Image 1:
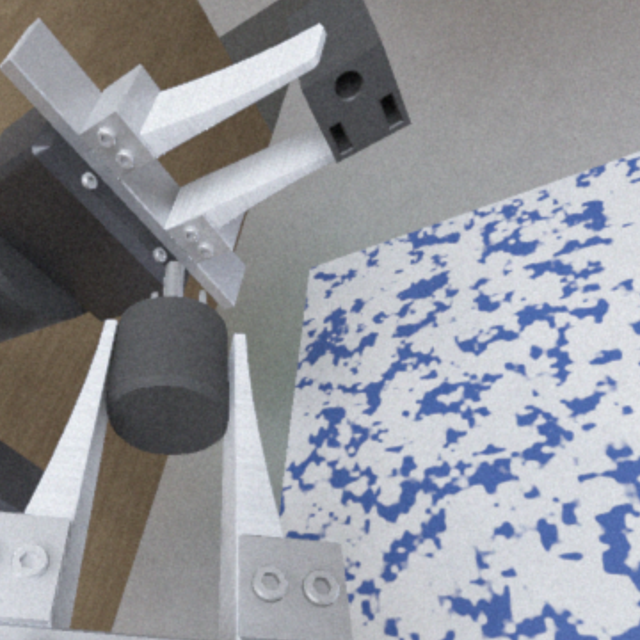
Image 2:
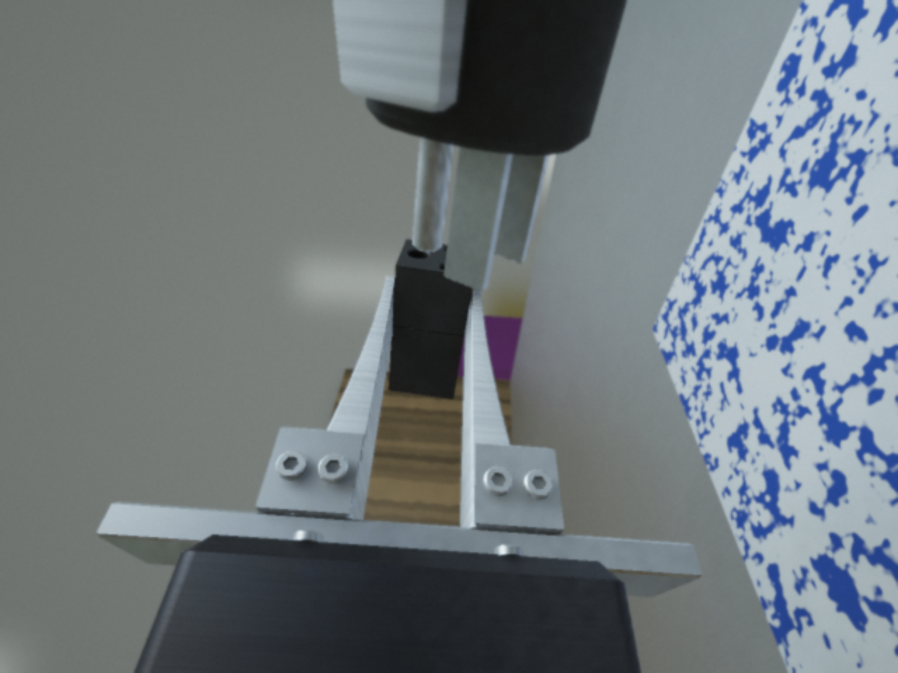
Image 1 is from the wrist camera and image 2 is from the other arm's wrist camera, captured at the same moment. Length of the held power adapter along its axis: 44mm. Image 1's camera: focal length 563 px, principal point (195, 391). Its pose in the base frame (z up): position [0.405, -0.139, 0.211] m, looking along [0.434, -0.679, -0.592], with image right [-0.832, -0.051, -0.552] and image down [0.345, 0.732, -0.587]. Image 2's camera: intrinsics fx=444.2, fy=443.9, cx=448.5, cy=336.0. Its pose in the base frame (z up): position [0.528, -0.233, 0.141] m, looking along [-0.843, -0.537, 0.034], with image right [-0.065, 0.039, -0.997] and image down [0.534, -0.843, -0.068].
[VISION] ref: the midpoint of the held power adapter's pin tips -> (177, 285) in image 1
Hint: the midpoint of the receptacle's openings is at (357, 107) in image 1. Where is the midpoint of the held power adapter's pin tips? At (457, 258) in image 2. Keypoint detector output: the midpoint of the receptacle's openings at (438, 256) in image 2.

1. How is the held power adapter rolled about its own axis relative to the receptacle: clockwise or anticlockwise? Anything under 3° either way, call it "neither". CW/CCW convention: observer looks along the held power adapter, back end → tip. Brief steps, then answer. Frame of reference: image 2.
Across its tip, its midline runs from (415, 242) to (504, 276)
Matched to the receptacle, that would run from (405, 251) to (510, 266)
So it's rolled about 28° clockwise
=> Clockwise
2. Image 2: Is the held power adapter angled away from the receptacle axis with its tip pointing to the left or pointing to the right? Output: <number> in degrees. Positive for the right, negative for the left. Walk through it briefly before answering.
Tip at (457, 258)
30 mm back along its center line: (490, 24)
If it were straight, that would be at (491, 24)
The difference has a component of 0.8 px to the left
At about 8.52 px/mm, that's 0.8 / 8.52 = 0.1 mm
Its back end leans asin(0.1 / 30) = 0° that way
=> 0
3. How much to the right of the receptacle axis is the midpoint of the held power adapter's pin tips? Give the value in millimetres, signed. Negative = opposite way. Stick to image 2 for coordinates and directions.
4.0
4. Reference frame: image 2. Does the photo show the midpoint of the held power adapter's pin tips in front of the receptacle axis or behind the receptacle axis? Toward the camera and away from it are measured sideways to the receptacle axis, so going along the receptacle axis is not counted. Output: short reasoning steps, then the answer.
Image 2: tip at (457, 258), receptacle at (438, 256)
Image 1: tip at (177, 285), receptacle at (357, 107)
Let g be the gap along the axis, d the offset away from image 2's camera, and s the offset to the right in image 2
s ≈ 4.0 mm
In image 2 it looks 0.0 mm out along the axis: 0.91 g + 0.41 d - 0.01 s = 0.0
In image 1 it looks -54.3 mm across the axis (right is positive): 0.99 d + 0.11 s = -54.3
Solving: g = 25.0 mm, d = -55.3 mm
=> In front
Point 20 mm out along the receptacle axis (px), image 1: (371, 151)
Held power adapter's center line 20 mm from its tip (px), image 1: (173, 340)
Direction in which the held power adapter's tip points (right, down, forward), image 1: [0.03, -0.79, 0.62]
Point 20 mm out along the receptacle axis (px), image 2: (446, 186)
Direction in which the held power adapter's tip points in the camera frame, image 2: [-0.12, 0.82, 0.56]
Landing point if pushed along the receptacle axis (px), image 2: (440, 379)
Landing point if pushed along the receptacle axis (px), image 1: (181, 228)
